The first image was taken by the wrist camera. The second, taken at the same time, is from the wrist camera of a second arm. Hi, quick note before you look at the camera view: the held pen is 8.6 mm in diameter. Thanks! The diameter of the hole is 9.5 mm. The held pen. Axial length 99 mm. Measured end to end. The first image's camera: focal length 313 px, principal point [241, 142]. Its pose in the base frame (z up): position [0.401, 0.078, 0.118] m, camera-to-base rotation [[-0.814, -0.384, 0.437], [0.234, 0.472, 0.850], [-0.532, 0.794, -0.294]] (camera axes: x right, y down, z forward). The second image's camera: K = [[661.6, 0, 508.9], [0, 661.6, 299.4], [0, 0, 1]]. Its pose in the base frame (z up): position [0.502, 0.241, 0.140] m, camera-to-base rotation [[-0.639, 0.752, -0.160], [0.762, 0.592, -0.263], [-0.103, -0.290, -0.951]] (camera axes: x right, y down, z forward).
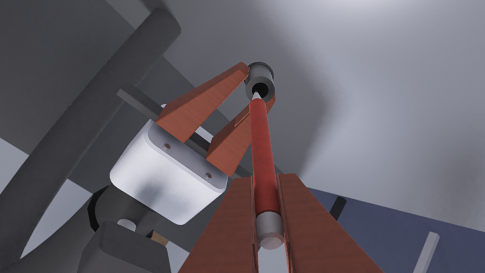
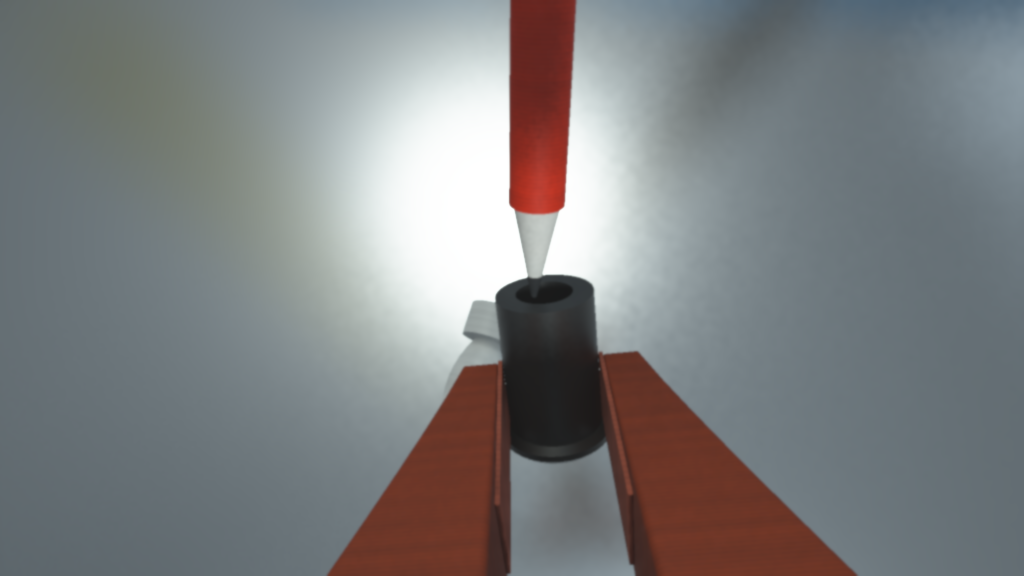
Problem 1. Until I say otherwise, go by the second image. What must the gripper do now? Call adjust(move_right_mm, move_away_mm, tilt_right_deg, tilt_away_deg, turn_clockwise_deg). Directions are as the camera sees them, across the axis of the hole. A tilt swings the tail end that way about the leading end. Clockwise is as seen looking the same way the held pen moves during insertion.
adjust(1.7, 1.7, -7, 6, 0)
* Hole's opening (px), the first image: [260, 90]
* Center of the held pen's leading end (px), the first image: [255, 91]
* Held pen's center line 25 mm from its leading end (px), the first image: [258, 115]
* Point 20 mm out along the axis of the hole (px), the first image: [261, 103]
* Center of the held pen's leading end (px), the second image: [534, 296]
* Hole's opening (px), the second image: [544, 292]
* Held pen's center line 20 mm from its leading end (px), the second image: [537, 176]
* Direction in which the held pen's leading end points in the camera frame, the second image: [-0.01, 0.88, 0.48]
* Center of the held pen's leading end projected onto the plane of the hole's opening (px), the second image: [534, 297]
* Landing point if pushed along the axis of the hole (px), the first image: [255, 90]

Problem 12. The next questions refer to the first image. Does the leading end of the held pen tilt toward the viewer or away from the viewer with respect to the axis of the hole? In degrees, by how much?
9° toward

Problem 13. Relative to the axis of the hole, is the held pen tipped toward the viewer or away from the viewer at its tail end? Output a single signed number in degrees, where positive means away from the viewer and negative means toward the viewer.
9
